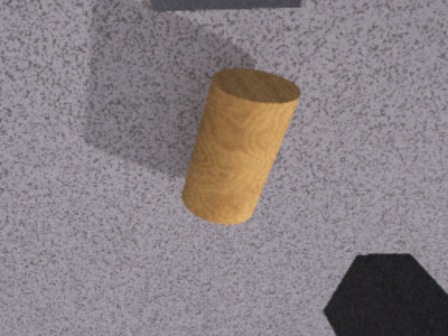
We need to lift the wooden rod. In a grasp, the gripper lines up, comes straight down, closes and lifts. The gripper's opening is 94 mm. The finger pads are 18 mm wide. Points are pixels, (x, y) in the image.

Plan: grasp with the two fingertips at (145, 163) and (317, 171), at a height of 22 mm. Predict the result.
It's held firmly, and lifts cleanly.
